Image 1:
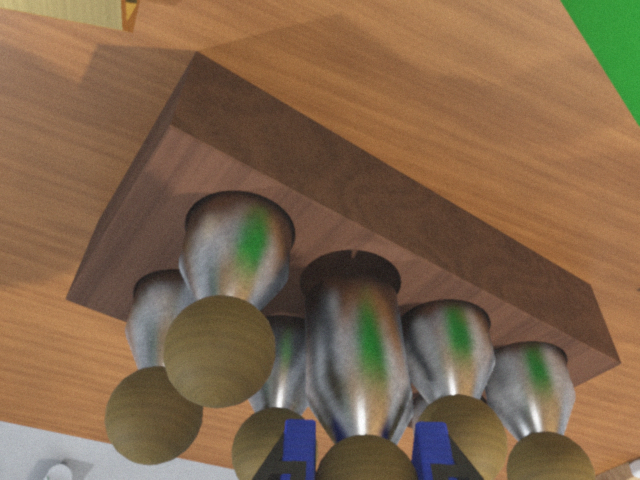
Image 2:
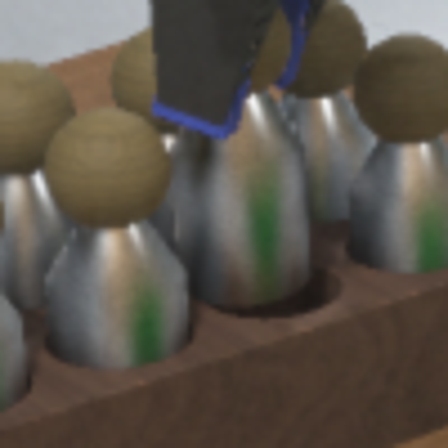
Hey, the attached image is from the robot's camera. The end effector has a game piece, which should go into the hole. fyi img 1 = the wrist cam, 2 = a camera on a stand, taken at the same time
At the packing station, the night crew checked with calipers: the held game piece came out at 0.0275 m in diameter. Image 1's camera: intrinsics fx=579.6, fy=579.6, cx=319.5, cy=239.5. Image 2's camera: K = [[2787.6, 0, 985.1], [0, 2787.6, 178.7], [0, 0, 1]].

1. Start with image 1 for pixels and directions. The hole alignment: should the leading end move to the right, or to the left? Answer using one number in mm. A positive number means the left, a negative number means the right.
0.1
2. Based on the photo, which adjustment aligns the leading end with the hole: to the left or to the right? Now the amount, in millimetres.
0.1 mm left
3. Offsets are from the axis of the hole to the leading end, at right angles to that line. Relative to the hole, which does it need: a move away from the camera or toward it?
toward
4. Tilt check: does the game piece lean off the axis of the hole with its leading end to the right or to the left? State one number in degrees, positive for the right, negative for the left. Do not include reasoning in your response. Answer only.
-3
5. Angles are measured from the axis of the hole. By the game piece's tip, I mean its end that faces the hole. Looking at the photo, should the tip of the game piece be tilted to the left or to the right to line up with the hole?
To the right.
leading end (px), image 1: [350, 302]
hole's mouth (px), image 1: [350, 284]
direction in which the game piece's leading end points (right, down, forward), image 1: [-0.03, -0.71, 0.70]
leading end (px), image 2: [245, 278]
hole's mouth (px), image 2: [272, 289]
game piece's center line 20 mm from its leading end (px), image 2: [240, 194]
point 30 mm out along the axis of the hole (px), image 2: [266, 160]
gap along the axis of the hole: 2.1 mm
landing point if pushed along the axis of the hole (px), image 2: [246, 287]
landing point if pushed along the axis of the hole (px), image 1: [350, 296]
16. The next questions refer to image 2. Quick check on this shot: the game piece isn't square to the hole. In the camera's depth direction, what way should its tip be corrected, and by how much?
Toward the camera, 3°
